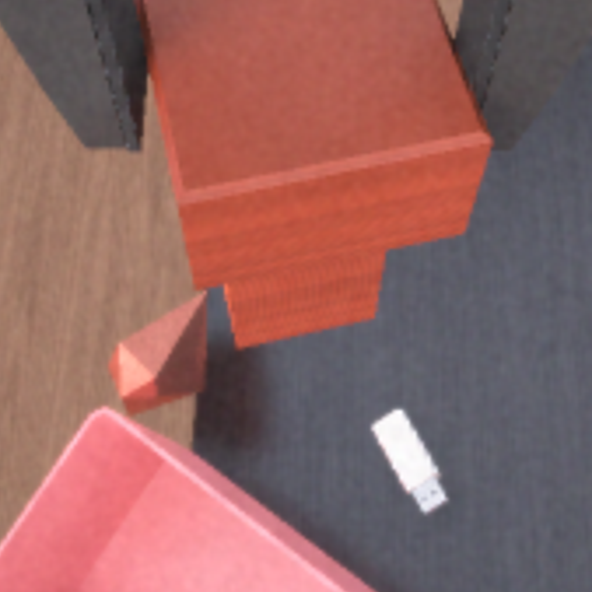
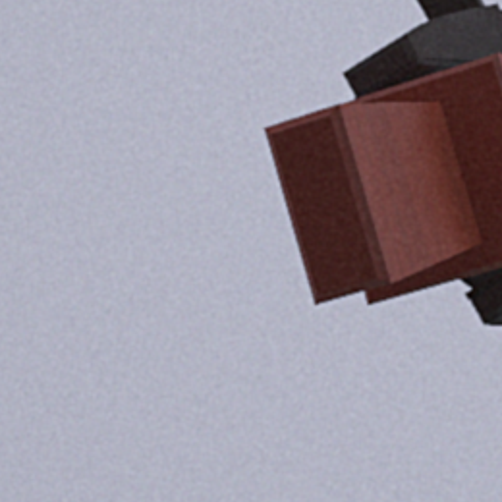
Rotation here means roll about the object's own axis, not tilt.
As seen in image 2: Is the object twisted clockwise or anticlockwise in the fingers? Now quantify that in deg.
13 deg clockwise
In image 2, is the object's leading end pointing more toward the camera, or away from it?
toward
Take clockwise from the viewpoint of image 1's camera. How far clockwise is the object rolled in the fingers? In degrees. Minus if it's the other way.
-13
